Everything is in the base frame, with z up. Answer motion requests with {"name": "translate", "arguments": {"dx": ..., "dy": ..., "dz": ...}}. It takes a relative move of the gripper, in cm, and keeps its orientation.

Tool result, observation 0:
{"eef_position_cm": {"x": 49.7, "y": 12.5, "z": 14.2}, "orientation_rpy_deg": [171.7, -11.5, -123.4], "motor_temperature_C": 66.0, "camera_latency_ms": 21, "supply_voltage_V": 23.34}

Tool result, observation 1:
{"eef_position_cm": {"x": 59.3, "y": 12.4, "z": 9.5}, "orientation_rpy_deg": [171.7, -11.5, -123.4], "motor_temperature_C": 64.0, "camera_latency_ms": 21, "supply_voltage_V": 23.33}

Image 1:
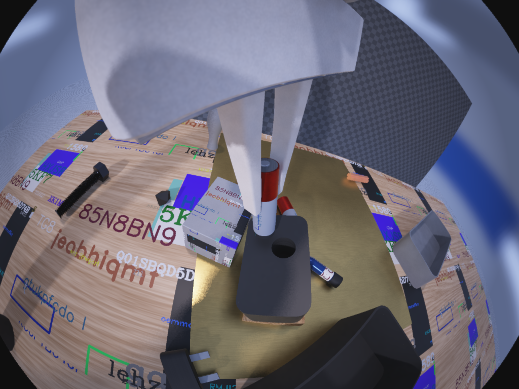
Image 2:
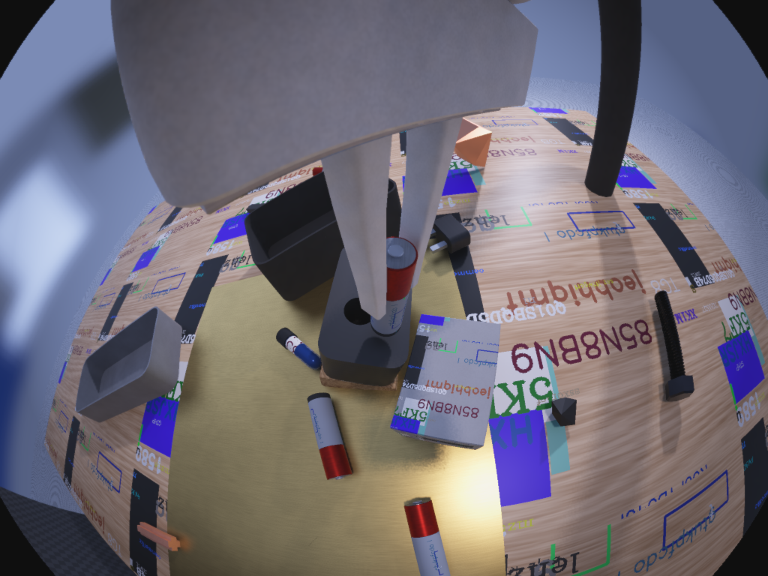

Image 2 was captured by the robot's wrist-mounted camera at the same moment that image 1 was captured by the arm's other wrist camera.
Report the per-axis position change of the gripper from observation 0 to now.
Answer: {"x": 9.6, "y": -0.1, "z": -4.7}
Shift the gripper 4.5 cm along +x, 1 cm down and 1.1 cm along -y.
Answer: {"name": "translate", "arguments": {"dx": 4.5, "dy": -1.1, "dz": -1.0}}
